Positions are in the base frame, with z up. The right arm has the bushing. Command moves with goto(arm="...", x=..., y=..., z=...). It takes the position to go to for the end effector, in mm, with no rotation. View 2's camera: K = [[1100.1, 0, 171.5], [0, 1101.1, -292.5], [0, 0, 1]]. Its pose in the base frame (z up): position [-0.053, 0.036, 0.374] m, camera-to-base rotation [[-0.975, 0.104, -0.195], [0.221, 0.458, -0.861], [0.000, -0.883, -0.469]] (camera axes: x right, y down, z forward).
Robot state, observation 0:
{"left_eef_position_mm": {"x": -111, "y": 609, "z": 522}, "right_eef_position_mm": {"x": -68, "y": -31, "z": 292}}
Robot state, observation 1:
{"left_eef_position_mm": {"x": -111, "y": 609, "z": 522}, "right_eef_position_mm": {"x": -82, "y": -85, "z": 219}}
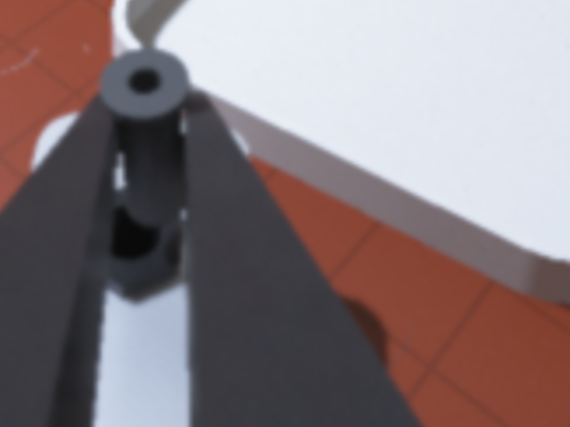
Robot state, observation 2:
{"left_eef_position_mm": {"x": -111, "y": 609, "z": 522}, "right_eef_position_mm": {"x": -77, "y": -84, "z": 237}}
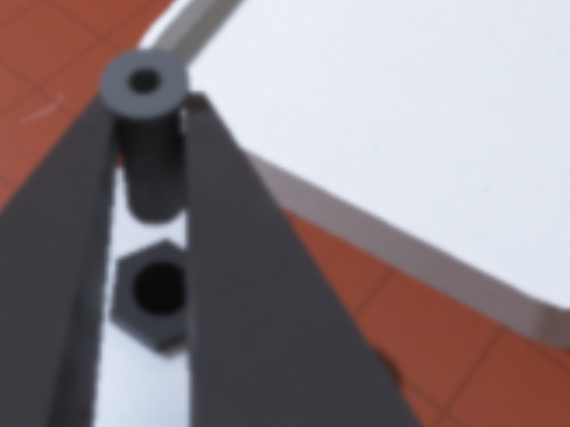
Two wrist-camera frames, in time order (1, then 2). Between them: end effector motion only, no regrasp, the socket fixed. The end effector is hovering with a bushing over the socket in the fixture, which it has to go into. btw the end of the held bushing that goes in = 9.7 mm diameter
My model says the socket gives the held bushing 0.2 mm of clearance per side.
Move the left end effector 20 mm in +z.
goto(arm="left", x=-111, y=609, z=542)
